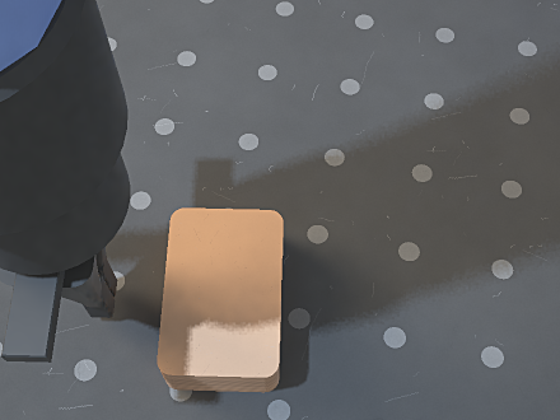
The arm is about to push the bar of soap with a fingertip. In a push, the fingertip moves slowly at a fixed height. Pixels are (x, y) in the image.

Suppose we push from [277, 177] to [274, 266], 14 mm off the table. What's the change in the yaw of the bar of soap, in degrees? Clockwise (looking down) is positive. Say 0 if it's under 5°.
20
